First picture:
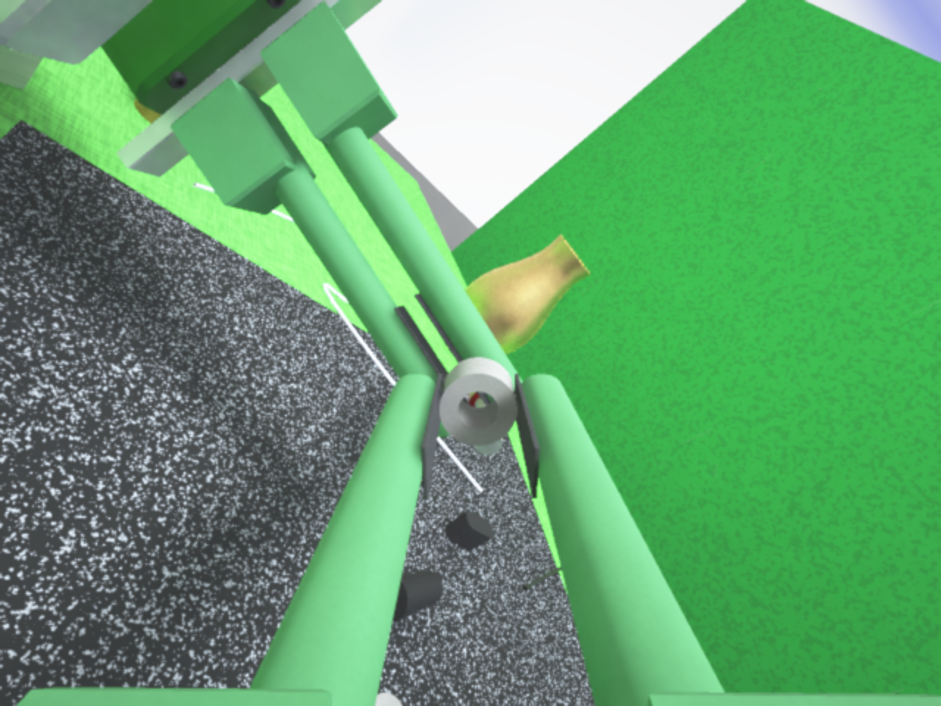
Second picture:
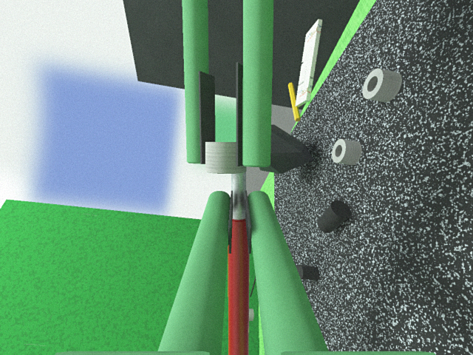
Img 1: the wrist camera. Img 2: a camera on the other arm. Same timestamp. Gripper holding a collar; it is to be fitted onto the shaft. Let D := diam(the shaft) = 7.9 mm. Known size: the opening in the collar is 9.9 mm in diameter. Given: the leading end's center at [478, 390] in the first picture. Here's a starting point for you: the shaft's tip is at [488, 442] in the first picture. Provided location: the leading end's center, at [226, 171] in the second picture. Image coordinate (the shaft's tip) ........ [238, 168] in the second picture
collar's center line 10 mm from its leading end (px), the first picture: [478, 404]
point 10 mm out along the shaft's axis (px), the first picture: [489, 460]
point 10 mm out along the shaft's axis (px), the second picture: [238, 149]
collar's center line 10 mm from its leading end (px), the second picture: [226, 149]
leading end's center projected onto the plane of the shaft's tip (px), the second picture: [226, 172]
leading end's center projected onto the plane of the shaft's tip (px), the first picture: [478, 390]
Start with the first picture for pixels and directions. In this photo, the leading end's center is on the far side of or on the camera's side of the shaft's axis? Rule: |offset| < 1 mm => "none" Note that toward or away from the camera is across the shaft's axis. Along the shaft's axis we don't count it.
camera's side
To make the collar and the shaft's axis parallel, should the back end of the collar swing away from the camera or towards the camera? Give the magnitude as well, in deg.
0°
